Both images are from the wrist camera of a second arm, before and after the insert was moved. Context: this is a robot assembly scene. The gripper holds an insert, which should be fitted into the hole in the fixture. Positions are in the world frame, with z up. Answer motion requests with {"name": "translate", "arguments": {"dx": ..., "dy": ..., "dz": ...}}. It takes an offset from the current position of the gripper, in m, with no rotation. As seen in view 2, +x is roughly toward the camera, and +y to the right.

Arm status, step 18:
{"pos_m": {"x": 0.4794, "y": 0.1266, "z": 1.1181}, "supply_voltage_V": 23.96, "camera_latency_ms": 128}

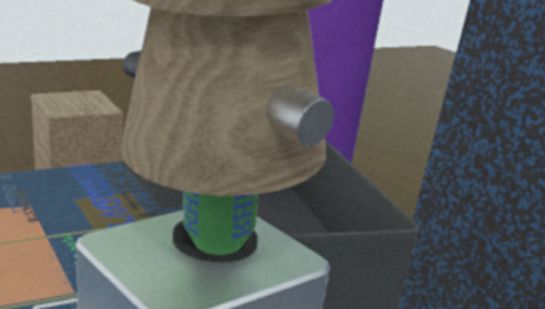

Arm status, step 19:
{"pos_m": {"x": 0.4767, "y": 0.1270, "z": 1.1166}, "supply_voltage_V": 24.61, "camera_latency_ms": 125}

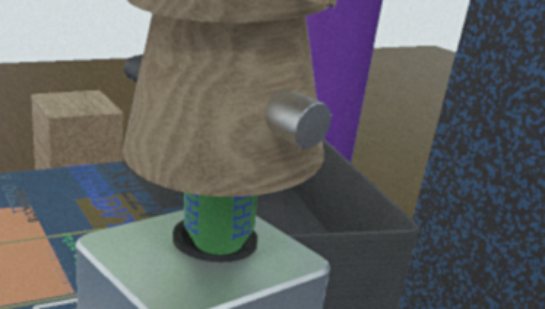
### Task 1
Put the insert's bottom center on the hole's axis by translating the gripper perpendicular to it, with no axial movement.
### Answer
{"name": "translate", "arguments": {"dx": -0.0052, "dy": -0.0003, "dz": 0.0000}}
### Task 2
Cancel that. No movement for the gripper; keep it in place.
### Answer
{"name": "translate", "arguments": {"dx": 0.0000, "dy": 0.0000, "dz": 0.0000}}
